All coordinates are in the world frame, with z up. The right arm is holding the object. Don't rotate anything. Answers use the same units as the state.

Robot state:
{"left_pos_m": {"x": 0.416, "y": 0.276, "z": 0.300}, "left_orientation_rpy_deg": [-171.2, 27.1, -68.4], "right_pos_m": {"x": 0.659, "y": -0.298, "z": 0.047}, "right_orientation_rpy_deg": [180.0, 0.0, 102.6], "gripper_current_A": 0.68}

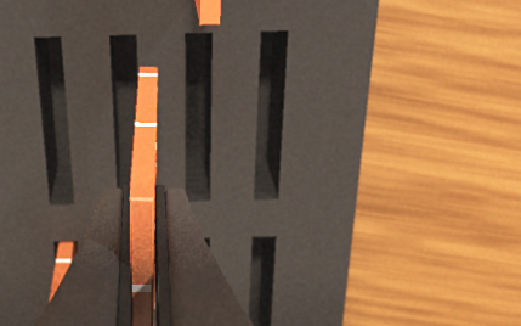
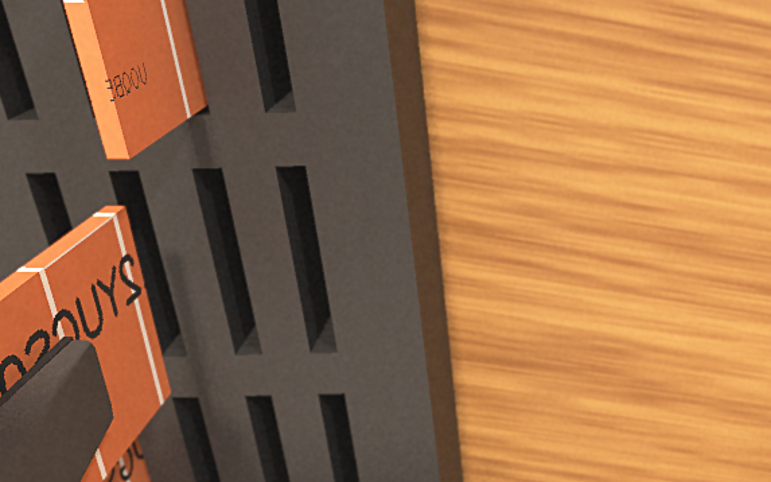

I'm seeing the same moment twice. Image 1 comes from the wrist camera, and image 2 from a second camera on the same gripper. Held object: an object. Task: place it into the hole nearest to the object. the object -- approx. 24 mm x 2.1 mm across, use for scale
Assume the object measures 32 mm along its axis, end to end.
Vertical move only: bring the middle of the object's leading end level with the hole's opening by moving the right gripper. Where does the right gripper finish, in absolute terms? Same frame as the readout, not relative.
{"x": 0.659, "y": -0.298, "z": 0.037}
